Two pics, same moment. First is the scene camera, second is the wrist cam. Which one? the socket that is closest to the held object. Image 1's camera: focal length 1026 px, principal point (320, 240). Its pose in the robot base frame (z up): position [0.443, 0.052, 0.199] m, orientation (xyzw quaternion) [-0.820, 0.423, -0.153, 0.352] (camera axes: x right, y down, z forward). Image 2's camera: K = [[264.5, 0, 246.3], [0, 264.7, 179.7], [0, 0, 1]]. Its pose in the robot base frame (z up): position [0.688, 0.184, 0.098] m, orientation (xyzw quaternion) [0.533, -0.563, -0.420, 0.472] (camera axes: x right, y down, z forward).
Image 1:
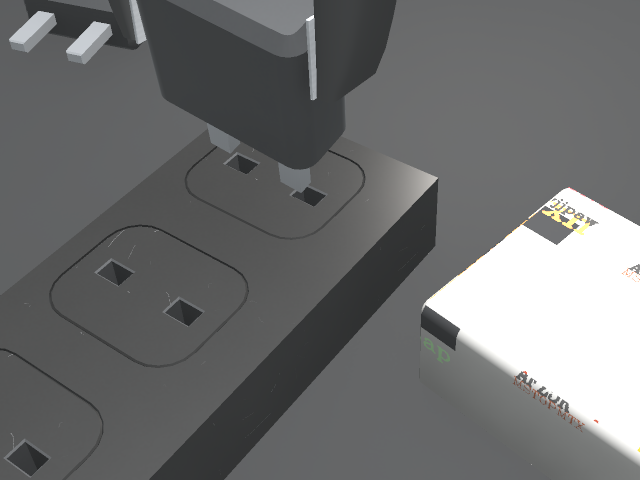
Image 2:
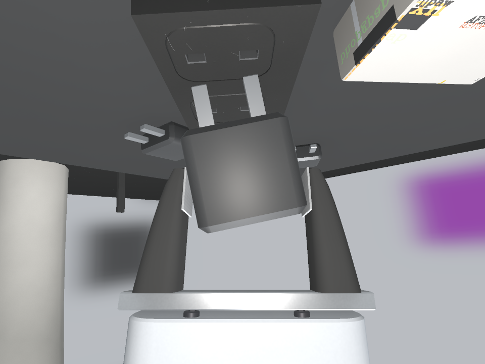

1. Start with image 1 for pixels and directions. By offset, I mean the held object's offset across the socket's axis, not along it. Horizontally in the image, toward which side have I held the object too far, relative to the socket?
The left.
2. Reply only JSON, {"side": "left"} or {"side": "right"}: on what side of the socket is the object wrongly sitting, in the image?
{"side": "left"}
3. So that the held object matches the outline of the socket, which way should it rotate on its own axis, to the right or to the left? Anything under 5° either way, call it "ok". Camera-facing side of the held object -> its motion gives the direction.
ok
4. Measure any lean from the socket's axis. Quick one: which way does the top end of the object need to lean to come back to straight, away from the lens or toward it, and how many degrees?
Away from the lens, 12°
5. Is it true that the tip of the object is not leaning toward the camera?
Yes
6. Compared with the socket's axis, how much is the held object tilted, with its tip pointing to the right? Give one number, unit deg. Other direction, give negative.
1
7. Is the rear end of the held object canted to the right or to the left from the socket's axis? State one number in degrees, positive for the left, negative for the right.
1
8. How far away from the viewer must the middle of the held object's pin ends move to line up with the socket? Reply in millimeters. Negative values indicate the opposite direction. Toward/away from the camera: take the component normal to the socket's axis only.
3.4
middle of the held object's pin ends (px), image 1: (260, 163)
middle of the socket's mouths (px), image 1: (274, 178)
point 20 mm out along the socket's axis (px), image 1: (268, 117)
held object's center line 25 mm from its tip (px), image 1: (250, 97)
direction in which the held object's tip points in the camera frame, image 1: [0.04, 0.55, 0.84]
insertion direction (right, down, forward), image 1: [0.05, 0.71, 0.70]
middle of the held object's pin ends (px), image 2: (224, 81)
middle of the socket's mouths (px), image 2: (222, 56)
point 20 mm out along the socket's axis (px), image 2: (225, 100)
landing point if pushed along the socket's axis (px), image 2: (223, 64)
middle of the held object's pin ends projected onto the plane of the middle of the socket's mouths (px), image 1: (263, 188)
